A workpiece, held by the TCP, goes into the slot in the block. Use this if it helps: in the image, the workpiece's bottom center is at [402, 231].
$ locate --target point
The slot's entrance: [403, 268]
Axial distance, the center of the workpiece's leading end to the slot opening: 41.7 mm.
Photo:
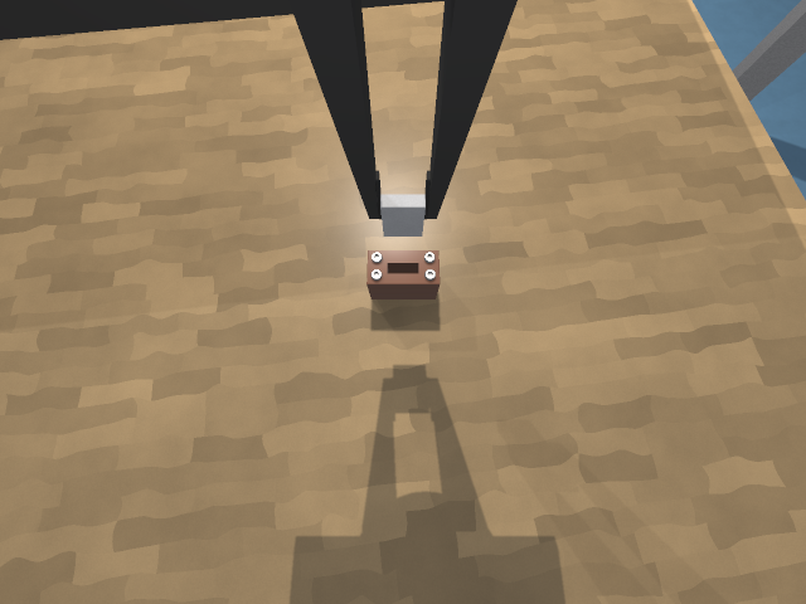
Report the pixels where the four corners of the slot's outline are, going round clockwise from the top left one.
[387, 263], [418, 263], [418, 273], [387, 273]

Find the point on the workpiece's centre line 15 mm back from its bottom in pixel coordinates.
[402, 212]

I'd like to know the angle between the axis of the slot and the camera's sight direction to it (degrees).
23

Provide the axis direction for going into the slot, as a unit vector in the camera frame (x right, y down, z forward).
[0.00, 0.30, 0.95]

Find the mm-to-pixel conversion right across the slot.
1.8

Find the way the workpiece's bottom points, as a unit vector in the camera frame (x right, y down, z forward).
[0.00, 0.30, 0.95]

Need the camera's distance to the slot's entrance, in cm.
19.0 cm

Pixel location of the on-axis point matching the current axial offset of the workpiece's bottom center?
[402, 231]

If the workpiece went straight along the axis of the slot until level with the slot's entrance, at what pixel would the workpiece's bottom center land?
[403, 268]

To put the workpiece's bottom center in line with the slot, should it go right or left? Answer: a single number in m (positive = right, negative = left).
0.0000

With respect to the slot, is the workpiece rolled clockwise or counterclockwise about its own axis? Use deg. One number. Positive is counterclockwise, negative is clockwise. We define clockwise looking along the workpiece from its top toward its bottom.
0

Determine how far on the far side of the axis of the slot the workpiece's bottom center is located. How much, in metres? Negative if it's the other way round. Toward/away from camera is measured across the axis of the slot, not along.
0.0000
